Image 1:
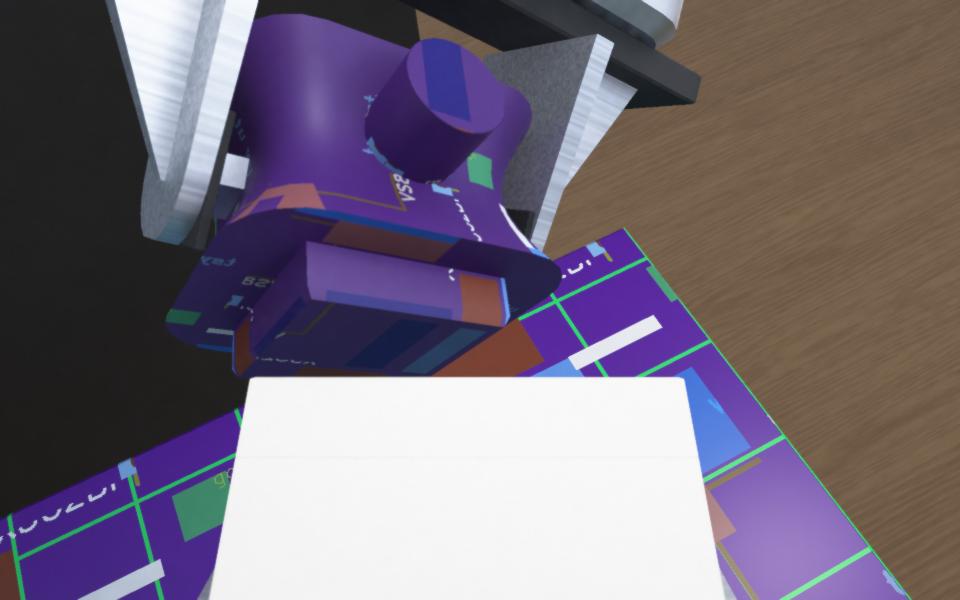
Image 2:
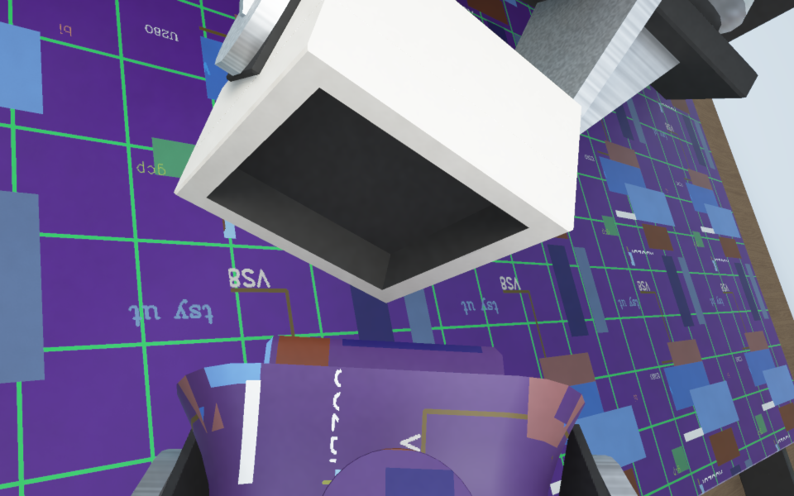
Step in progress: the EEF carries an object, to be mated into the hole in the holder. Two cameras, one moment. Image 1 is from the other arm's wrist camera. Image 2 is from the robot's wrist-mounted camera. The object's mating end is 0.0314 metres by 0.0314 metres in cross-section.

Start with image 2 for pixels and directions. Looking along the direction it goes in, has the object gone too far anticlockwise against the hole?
Yes
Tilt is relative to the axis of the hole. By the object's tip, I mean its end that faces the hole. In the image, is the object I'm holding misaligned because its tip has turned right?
No
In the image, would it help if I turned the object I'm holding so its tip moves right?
Yes
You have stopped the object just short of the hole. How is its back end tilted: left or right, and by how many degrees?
Right, 10°
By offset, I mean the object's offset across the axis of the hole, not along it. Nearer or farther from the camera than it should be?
farther
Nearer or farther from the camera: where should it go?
nearer
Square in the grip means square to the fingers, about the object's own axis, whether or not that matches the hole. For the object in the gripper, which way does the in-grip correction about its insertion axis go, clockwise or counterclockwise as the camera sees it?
counterclockwise
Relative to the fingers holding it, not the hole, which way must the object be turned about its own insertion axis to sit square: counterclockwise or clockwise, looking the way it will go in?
Counterclockwise
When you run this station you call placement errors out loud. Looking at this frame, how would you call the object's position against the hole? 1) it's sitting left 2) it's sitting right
2
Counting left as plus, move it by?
9.1 mm
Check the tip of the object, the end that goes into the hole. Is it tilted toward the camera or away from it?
Away from it
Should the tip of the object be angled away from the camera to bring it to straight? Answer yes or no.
no
